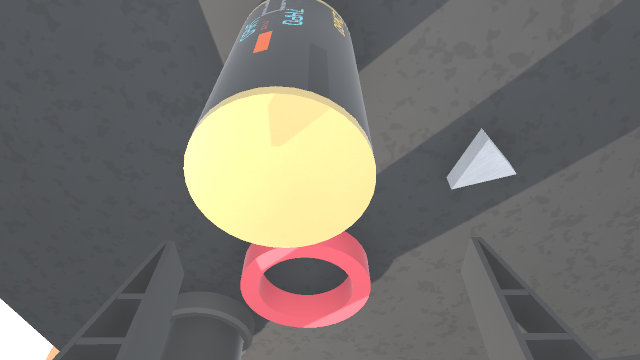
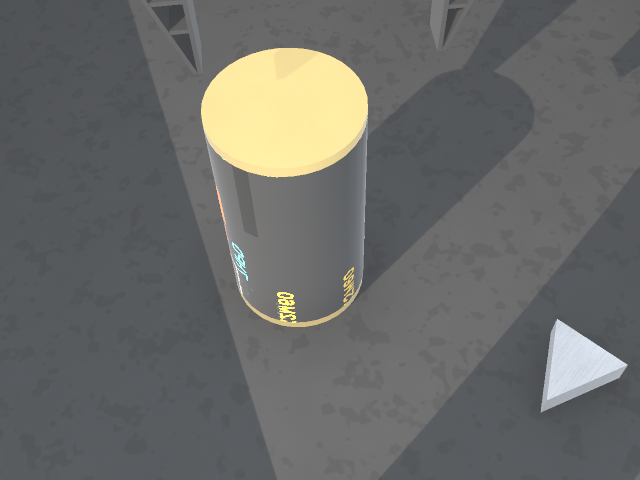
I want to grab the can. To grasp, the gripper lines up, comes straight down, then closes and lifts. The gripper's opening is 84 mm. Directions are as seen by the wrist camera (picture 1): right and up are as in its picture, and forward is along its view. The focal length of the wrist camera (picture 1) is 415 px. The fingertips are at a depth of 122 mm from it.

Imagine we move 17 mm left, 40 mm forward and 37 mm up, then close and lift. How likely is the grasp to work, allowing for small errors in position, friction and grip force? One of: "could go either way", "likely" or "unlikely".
likely
